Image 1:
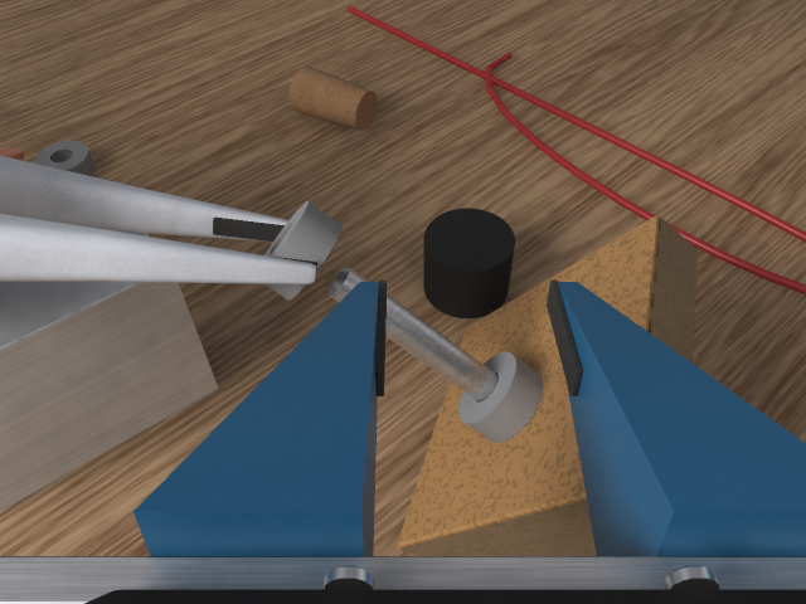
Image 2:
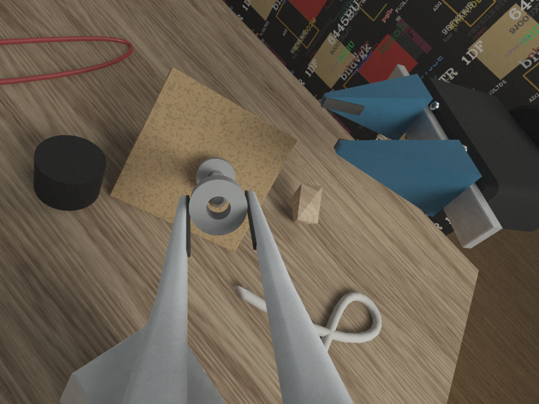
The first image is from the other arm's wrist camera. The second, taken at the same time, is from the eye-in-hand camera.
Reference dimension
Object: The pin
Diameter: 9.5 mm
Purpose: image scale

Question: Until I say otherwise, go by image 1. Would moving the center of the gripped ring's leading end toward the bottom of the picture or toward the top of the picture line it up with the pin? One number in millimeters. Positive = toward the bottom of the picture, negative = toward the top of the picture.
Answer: +0.2

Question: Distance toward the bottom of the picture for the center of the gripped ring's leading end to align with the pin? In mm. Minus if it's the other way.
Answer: +0.2

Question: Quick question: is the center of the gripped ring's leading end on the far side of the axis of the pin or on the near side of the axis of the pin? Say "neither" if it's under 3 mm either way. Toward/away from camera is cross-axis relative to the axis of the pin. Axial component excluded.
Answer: neither

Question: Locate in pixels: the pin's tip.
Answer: (334, 277)

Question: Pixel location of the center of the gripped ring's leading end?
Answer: (314, 263)

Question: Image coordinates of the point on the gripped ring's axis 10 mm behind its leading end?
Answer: (283, 240)

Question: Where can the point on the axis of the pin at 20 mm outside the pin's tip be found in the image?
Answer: (271, 232)

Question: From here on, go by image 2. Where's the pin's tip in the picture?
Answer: (217, 198)

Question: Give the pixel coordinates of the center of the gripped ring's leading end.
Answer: (218, 201)

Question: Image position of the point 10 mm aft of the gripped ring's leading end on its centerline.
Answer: (218, 207)

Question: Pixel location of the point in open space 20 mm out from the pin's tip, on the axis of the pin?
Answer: (218, 210)

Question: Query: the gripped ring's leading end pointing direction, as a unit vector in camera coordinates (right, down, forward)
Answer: [-0.17, -0.25, 0.95]

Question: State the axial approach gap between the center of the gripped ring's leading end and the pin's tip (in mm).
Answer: 6.4

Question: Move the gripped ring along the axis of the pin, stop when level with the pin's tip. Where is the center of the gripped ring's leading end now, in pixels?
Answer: (217, 198)

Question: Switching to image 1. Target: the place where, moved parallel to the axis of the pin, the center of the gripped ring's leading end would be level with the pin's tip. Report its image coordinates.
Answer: (334, 277)
